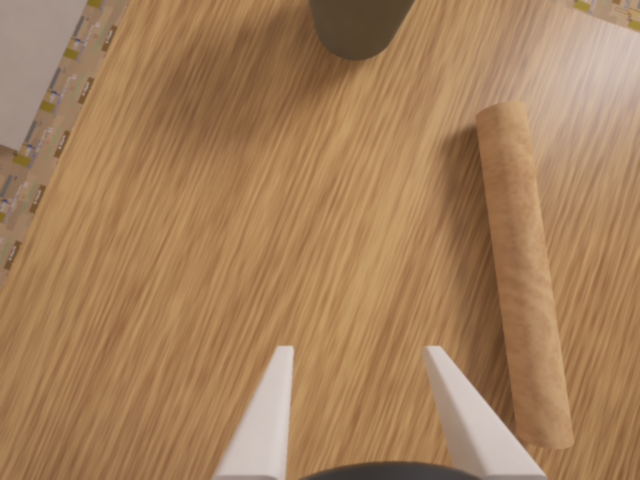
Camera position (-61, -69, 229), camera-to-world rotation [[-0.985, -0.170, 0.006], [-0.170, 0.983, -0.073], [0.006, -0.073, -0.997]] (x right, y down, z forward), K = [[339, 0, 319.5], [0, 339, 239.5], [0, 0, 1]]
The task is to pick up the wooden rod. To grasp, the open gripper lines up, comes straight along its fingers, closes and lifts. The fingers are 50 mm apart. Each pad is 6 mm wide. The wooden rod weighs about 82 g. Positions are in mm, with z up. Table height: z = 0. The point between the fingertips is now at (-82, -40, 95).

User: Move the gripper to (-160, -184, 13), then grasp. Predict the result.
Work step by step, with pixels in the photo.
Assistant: Open fingertips: (458, 117) and (534, 118)
Their height above the table: 13 mm
Way in: clear.
The fingers overlap it by 21 mm from their tips.
Width at the pads: 28 mm
Once gripped, the pads press on it about 5° from head-on.
Weight: about 82 g
Center of mass: (521, 268)
The pads can hold that.
Answer: It's held firmly, and lifts cleanly.
